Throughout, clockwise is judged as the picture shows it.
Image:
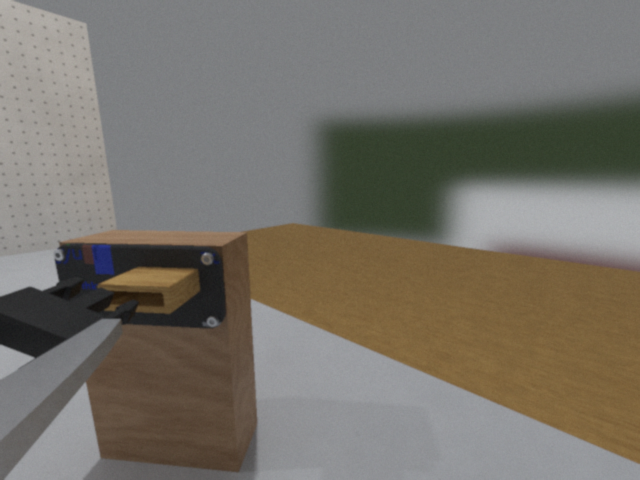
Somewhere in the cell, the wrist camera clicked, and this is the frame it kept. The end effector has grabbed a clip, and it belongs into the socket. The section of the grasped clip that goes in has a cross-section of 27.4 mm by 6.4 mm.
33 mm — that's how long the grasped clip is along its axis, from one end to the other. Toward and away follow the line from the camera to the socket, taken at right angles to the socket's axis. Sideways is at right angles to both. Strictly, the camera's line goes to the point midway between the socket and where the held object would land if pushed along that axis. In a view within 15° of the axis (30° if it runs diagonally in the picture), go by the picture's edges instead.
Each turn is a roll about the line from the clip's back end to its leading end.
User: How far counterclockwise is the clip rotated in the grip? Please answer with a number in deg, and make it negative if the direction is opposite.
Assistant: -25
